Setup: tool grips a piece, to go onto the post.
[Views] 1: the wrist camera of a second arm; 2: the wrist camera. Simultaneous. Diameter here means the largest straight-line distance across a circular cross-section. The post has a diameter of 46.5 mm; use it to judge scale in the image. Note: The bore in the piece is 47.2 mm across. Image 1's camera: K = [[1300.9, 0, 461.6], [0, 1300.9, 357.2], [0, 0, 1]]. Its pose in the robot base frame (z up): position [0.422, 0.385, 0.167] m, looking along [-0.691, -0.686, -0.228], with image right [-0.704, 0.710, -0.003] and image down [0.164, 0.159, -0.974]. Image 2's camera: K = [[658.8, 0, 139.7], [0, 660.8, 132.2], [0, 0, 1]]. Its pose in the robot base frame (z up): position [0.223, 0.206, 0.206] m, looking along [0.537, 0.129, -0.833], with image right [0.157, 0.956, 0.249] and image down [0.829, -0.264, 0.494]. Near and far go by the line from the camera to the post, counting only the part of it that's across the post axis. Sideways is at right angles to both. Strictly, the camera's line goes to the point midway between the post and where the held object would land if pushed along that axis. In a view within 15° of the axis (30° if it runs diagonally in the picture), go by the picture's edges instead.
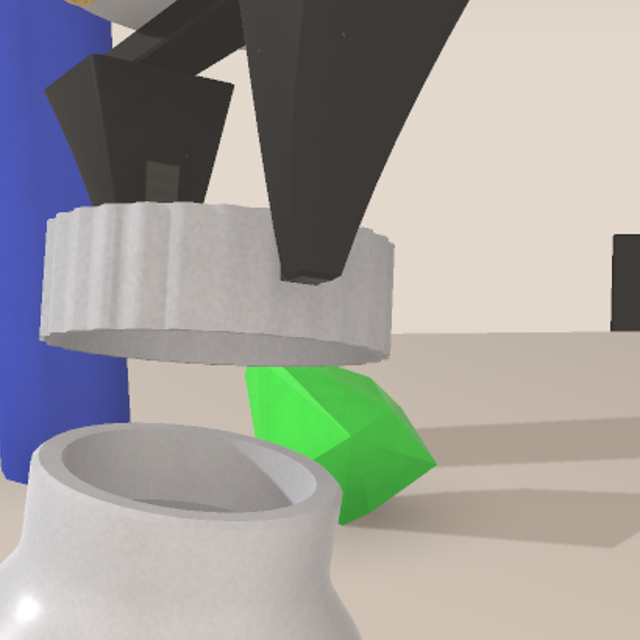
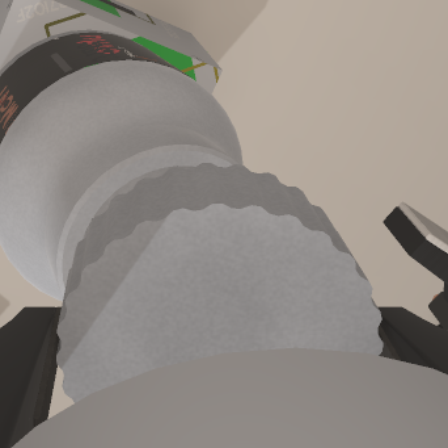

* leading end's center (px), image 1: x=218, y=350
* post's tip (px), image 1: x=191, y=467
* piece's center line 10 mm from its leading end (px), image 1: x=222, y=283
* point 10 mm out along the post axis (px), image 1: x=200, y=404
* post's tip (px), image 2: x=168, y=251
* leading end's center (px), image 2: x=208, y=295
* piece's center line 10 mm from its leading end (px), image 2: x=214, y=328
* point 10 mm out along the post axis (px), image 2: x=187, y=277
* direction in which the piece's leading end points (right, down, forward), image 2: [0.00, -0.31, 0.95]
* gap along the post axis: 18.6 mm
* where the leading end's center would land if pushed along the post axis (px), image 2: x=170, y=245
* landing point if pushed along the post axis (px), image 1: x=201, y=468
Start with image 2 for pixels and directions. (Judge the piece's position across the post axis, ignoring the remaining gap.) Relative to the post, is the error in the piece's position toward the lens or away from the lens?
Toward the lens
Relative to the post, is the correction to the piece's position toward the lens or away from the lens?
Away from the lens
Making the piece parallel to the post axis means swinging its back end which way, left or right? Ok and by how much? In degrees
14.5° right
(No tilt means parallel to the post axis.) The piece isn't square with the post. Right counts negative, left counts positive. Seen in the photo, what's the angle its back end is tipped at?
14.5°
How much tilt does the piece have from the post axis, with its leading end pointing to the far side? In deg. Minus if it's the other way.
12.9
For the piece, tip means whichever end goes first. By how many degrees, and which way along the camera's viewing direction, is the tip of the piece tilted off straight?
12.9° away from the camera
